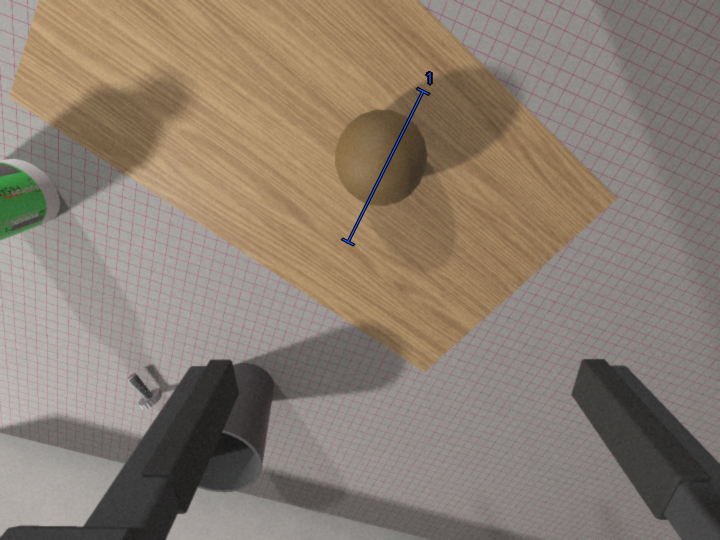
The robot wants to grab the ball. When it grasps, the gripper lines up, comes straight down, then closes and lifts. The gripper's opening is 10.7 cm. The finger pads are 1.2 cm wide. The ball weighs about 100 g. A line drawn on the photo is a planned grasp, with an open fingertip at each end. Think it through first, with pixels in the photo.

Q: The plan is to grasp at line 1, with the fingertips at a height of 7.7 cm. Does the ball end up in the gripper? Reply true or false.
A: Open fingertips: (348, 242) and (423, 91)
Way in: clear.
Between the pads: nothing. They close 0.7 cm short of it.
Answer: false
